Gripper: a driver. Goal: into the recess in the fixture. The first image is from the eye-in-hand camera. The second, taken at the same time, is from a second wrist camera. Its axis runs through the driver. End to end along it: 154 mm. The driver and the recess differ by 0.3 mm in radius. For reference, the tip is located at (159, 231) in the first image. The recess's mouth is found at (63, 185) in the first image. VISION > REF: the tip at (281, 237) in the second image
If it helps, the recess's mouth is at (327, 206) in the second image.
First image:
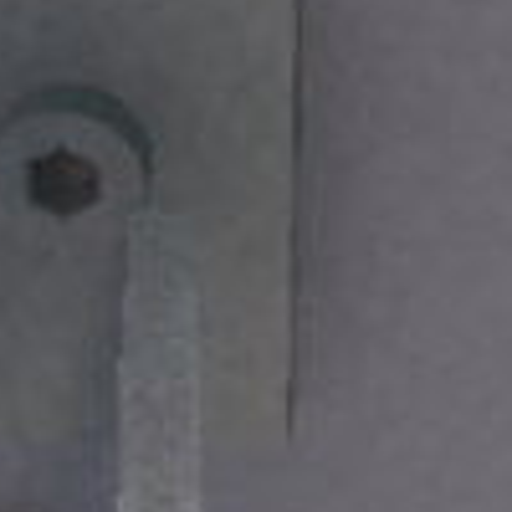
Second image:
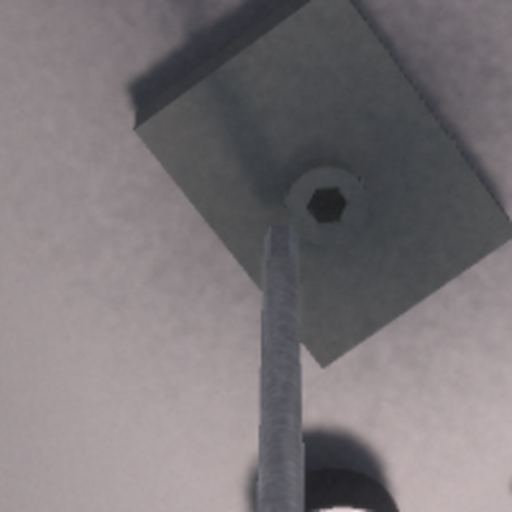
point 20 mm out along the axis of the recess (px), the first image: (18, 336)
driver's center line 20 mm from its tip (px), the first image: (160, 373)
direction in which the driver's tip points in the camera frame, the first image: [0.00, -0.46, 0.89]
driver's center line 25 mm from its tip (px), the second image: (281, 327)
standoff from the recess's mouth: 3.4 mm
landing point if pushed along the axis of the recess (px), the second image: (279, 229)
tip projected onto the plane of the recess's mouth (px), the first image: (165, 207)
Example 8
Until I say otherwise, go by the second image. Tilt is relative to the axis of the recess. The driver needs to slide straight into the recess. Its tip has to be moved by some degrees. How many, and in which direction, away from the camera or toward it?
5 degrees, away from the camera.
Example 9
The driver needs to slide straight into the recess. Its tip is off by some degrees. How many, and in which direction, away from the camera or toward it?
5 degrees, toward the camera.
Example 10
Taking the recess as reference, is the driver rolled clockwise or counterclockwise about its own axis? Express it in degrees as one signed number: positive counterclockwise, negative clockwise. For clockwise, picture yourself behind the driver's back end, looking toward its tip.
0
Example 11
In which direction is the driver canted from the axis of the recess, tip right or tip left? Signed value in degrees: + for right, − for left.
5
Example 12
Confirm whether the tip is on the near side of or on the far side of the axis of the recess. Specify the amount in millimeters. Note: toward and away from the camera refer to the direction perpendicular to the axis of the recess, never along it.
1.6 mm to the far side
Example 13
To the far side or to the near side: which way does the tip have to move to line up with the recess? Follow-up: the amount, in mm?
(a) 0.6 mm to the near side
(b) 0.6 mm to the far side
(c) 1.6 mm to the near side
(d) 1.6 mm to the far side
c
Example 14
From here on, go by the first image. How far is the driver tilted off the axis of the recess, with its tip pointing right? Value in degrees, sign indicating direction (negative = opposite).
-6
